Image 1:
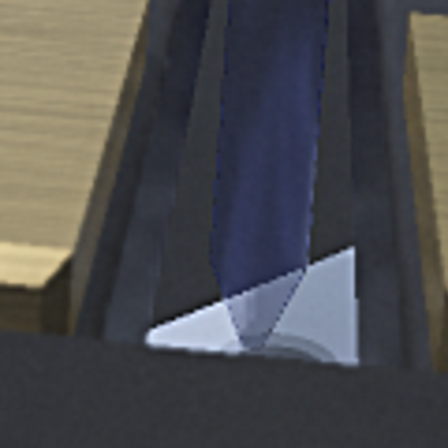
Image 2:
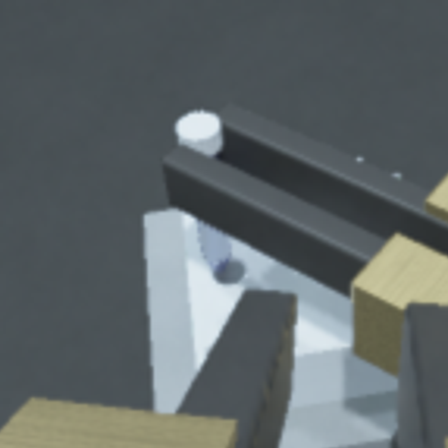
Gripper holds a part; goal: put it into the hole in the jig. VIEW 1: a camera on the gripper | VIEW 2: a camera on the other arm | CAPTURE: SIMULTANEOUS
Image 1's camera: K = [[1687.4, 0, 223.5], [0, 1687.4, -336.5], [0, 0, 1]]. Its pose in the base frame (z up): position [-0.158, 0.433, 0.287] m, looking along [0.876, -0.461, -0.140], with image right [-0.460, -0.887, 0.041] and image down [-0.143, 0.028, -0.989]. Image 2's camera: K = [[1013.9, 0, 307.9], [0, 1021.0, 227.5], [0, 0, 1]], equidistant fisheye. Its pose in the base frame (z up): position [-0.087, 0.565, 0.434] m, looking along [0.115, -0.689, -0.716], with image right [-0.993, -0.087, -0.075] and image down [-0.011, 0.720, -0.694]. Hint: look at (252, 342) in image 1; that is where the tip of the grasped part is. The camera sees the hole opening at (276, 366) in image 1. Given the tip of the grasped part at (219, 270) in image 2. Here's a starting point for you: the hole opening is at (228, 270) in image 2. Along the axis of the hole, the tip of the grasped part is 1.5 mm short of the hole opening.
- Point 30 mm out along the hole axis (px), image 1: (290, 75)
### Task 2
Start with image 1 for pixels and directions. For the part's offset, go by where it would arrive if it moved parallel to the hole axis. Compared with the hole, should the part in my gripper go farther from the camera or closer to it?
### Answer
It should go closer to the camera.
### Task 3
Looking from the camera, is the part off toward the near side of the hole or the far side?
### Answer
Far side
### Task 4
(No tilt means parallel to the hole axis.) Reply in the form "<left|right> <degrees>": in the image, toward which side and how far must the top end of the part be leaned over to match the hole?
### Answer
left 2
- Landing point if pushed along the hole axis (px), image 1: (251, 356)
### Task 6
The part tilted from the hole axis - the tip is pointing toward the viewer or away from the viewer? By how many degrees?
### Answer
1° away
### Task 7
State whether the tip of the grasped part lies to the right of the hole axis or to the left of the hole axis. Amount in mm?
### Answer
2.5 mm left
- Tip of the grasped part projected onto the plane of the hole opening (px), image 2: (220, 273)
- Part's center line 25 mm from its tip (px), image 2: (211, 214)
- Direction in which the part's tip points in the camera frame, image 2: [0.04, 0.70, 0.71]
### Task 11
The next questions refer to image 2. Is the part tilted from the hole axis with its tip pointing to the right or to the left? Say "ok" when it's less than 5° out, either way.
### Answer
ok
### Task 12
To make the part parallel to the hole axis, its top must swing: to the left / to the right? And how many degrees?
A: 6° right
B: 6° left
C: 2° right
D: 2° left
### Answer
D
